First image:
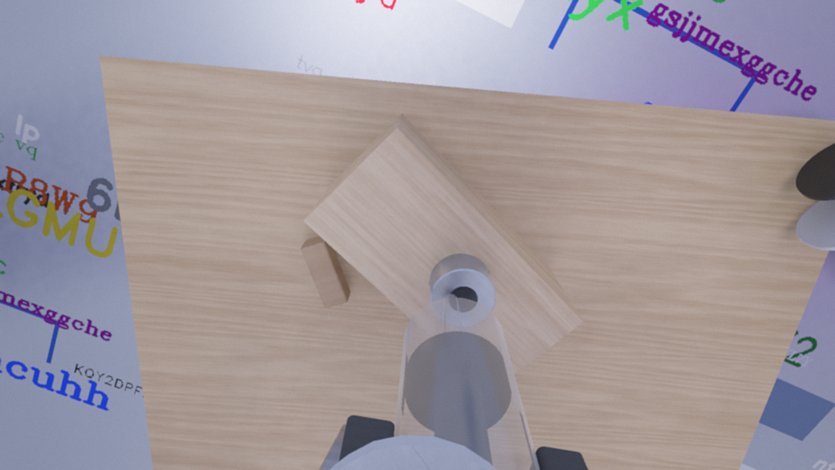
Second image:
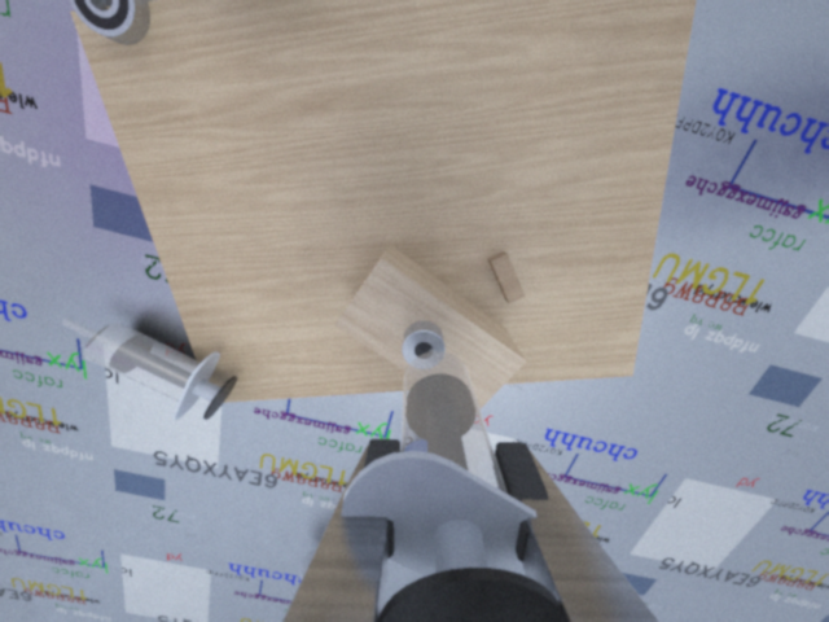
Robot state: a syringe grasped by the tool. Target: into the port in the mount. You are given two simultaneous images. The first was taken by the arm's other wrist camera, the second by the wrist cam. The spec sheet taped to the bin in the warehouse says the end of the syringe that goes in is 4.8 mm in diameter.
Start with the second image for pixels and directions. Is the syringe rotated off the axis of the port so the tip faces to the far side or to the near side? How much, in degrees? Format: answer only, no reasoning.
0°

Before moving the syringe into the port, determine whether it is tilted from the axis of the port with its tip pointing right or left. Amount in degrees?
1° left

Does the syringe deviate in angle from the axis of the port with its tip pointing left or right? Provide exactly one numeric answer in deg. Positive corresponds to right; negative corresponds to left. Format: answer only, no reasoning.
-1

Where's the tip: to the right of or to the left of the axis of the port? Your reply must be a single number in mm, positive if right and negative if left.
3.7
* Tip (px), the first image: (450, 300)
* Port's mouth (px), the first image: (463, 299)
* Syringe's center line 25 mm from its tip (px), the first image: (454, 351)
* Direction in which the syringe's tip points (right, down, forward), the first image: [0.04, -0.34, 0.94]
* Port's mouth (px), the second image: (423, 350)
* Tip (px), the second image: (432, 352)
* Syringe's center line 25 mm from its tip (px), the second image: (437, 387)
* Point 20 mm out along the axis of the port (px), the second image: (424, 375)
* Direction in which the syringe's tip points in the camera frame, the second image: [-0.01, -0.34, 0.94]
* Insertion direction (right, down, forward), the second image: [0.02, -0.34, 0.94]
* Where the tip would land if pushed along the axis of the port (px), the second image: (432, 350)
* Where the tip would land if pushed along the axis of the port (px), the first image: (450, 297)
